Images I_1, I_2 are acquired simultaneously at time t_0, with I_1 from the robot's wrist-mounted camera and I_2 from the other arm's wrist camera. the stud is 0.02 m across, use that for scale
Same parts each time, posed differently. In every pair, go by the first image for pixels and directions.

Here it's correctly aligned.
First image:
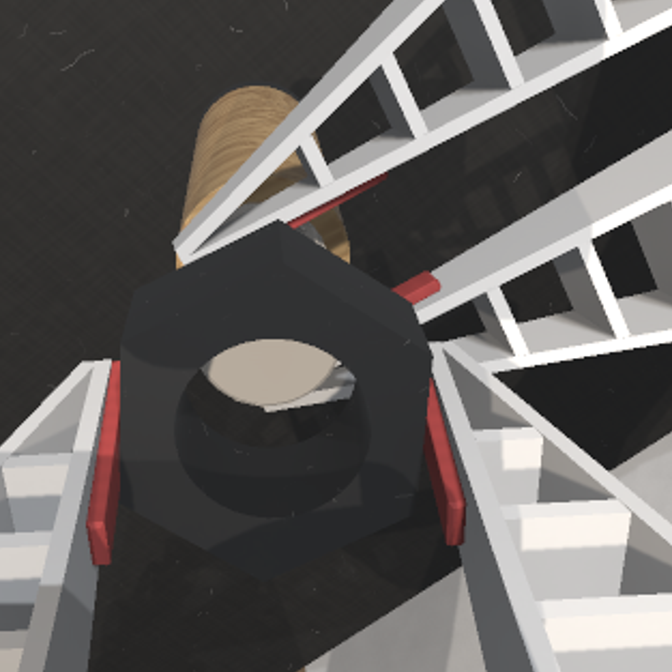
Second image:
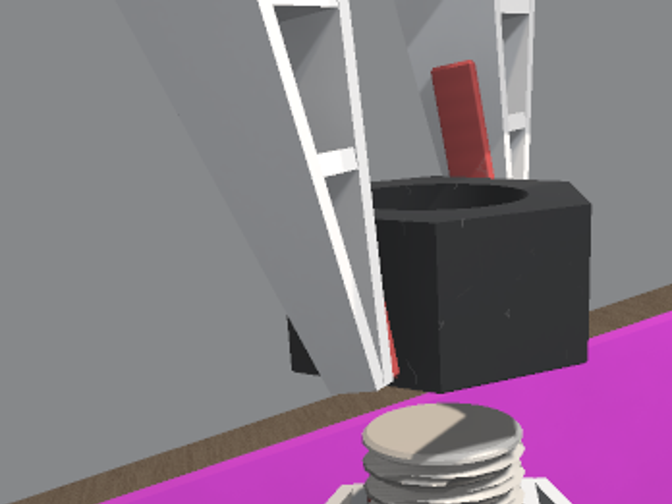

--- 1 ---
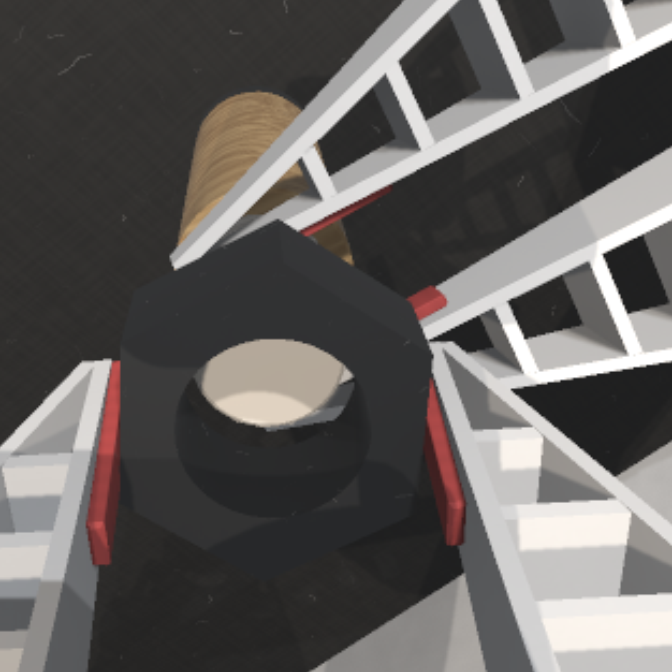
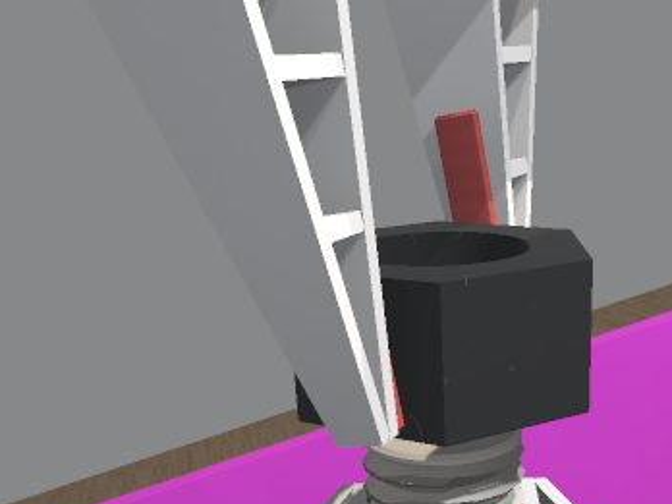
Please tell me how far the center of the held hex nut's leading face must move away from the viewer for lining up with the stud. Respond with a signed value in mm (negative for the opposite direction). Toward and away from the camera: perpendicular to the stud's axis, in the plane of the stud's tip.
0

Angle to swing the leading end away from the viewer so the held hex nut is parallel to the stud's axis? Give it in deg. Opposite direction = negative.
0
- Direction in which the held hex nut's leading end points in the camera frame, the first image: [-0.03, -0.37, 0.93]

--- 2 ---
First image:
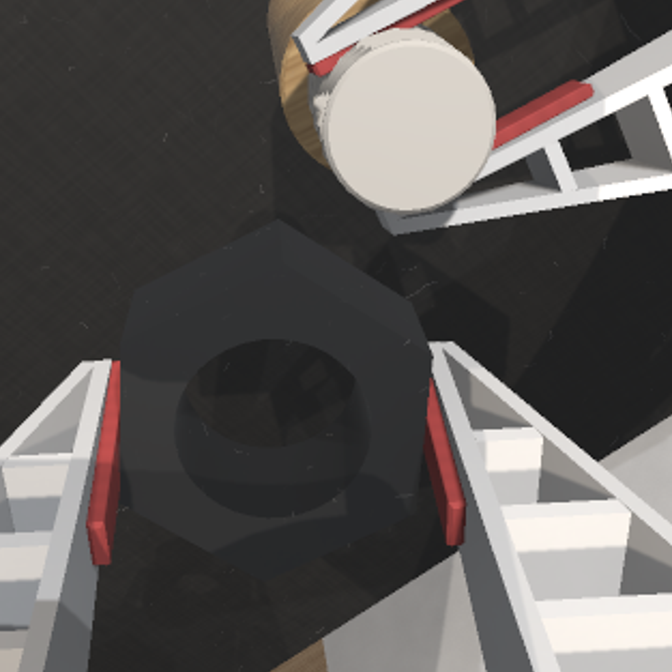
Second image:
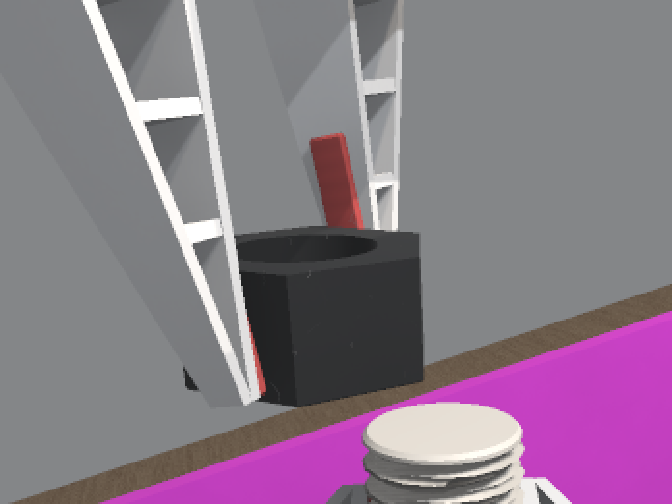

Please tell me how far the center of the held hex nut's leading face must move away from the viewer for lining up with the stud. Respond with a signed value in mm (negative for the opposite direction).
-23

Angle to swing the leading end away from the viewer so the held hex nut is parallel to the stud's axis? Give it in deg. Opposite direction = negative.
0
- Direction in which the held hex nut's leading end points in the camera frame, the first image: [-0.03, -0.37, 0.93]

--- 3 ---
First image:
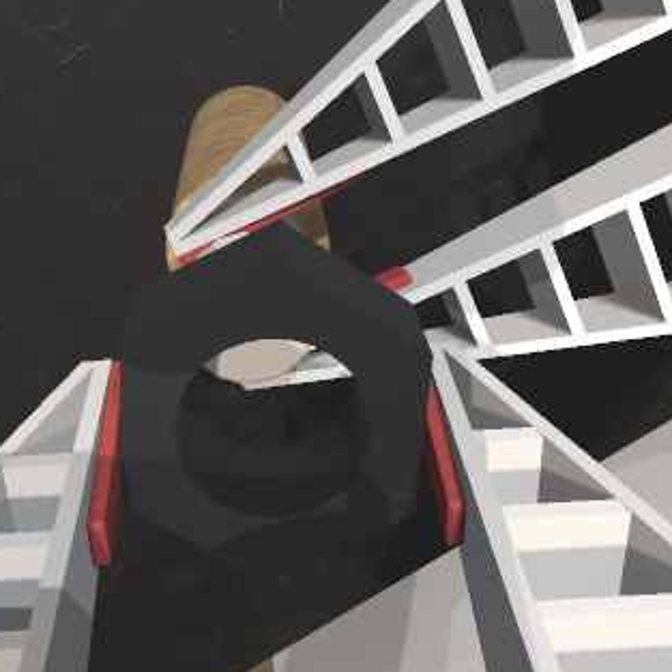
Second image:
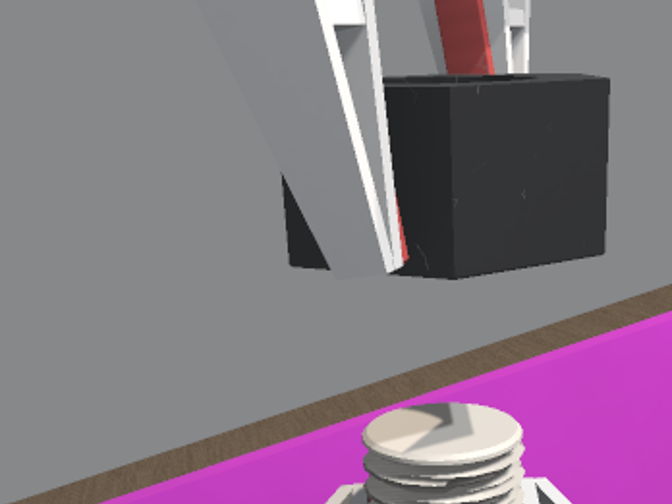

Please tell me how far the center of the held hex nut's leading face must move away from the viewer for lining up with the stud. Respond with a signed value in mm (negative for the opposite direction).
2

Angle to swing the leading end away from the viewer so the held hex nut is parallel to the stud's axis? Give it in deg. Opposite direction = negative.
0
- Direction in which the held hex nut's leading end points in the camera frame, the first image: [-0.03, -0.37, 0.93]
